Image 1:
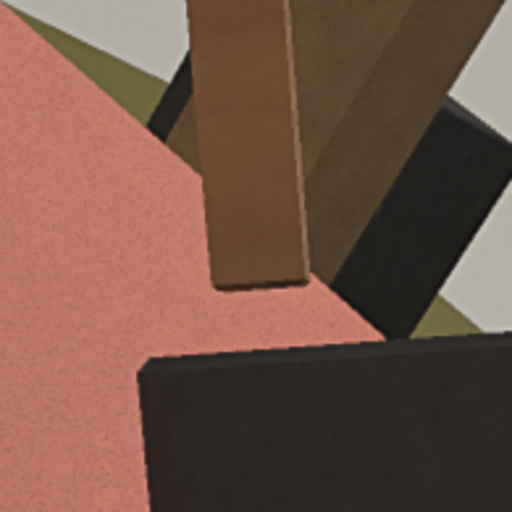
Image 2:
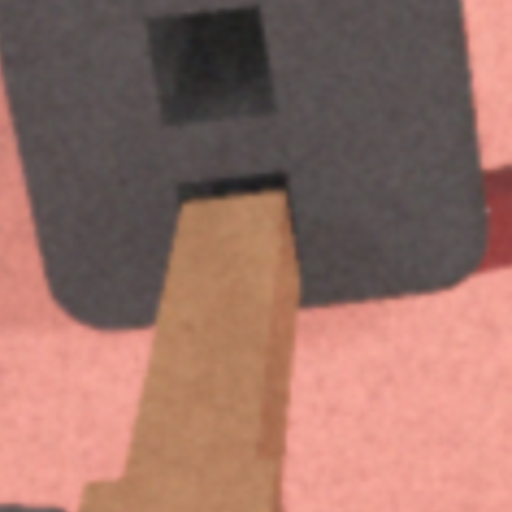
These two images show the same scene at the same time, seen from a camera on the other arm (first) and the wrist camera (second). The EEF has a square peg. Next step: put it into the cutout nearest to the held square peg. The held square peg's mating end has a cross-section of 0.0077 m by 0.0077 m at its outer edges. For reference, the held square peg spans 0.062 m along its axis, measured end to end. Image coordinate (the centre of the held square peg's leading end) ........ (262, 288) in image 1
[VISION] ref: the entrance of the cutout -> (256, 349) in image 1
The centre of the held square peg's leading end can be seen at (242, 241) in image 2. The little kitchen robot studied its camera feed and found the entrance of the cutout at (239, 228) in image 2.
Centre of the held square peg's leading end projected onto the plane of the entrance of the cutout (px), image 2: (246, 216)
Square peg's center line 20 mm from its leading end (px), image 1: (241, 36)
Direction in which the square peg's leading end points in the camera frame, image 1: [0.07, 0.98, 0.20]

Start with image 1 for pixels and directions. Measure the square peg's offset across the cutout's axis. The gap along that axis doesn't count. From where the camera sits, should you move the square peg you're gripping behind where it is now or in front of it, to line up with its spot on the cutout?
Behind
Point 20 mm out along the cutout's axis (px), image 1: (236, 101)
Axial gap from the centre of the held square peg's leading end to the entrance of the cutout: 5 mm

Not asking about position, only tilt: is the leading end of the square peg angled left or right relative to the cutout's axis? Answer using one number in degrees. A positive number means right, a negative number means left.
0

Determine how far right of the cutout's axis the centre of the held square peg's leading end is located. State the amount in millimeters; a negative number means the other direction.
+1

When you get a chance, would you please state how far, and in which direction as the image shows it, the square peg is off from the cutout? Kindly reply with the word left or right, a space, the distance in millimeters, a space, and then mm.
right 1 mm
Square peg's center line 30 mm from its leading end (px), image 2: (213, 433)
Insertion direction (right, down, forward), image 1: [0.07, 0.98, 0.20]
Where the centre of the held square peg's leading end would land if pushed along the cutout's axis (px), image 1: (267, 348)
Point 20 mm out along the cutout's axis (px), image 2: (220, 342)
